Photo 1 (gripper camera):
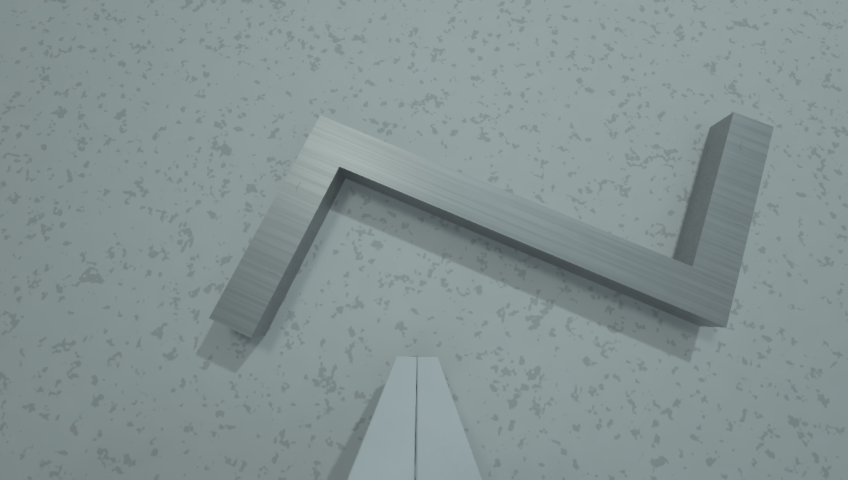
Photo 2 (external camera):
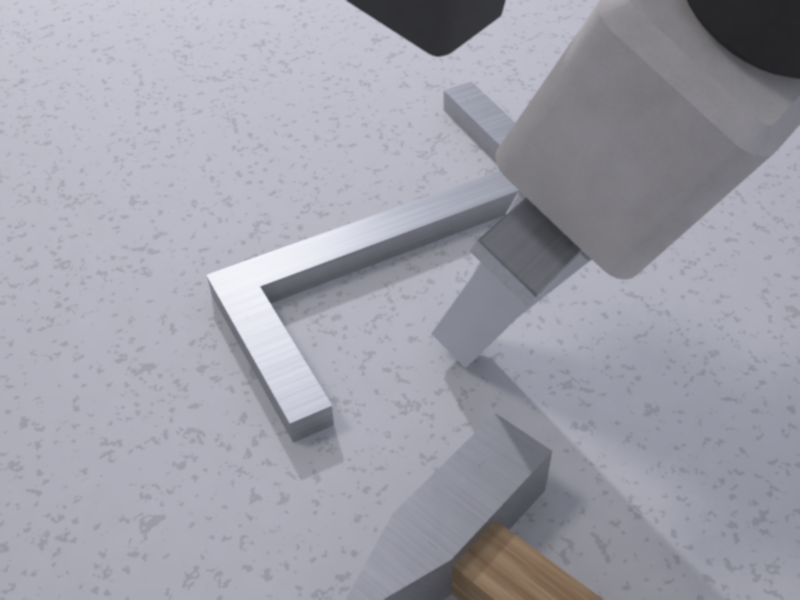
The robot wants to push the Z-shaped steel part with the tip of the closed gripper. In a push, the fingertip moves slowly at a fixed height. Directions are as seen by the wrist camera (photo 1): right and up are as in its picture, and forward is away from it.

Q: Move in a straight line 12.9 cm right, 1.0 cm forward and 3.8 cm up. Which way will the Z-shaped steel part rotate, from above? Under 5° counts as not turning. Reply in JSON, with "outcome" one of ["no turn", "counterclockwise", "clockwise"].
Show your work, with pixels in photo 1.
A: The push goes from (416, 378) to (773, 262).
In photo 1, it goes mostly right.
The center of mass is at (508, 219).
The push's line passes below the center of mass.
Pushing right, below the center of mass, turns it counterclockwise.
Answer: {"outcome": "counterclockwise"}

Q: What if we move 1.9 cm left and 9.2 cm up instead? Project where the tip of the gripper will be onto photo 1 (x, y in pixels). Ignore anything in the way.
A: (358, 102)

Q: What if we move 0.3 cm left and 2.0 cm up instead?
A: (407, 317)
